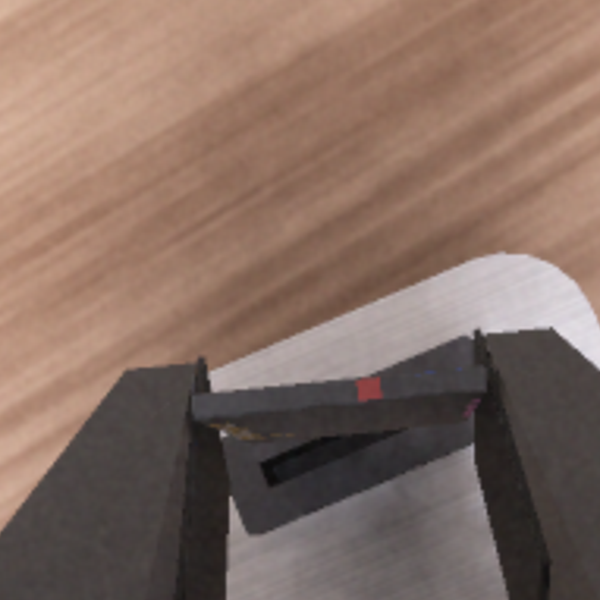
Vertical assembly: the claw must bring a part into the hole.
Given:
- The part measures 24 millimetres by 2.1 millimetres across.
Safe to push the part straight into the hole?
Not yet. Twist the part 17 degrees anticlockwise, as seen from its upper end. Then guide it straight in.

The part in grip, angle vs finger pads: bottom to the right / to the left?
right
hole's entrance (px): [359, 435]
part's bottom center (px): [358, 424]
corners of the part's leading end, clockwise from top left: [251, 425], [463, 404], [465, 422], [252, 444]
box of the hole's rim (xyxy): [258, 381, 460, 488]
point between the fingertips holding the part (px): [346, 409]
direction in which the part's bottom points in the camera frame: [0.03, 0.08, 1.00]

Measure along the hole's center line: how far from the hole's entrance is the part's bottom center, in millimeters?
Unclear from nearly end-on: probably 6 to 19 mm. A side view would settle it.
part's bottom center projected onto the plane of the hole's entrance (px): [362, 431]
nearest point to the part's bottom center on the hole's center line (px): [354, 428]
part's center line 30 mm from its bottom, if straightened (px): [339, 394]
